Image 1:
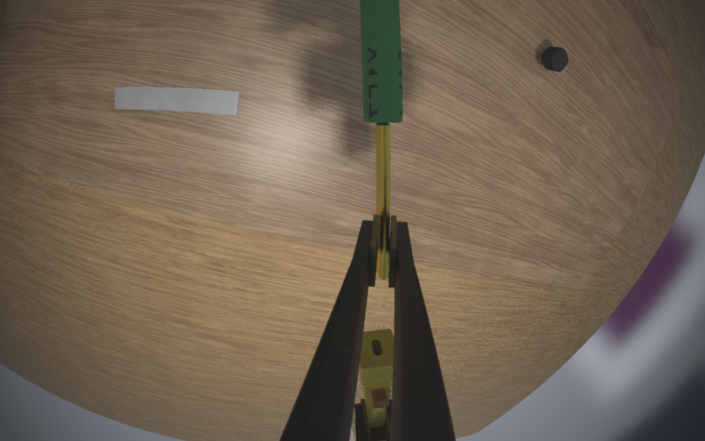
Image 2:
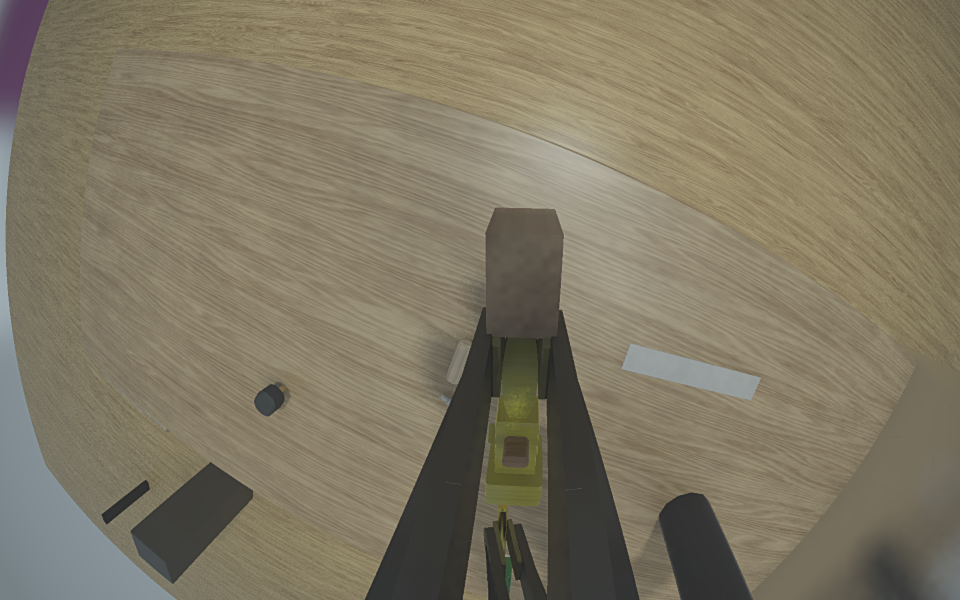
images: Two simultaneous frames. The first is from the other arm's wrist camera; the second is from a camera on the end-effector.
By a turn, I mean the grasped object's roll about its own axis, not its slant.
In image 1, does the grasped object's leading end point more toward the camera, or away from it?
Toward
